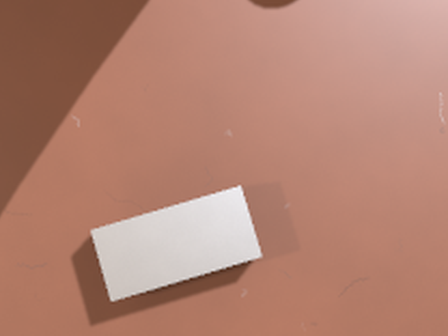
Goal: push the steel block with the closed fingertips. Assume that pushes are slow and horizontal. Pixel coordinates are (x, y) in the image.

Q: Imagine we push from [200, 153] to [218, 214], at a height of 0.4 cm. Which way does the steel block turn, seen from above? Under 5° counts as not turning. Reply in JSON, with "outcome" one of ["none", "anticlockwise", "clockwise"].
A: {"outcome": "clockwise"}
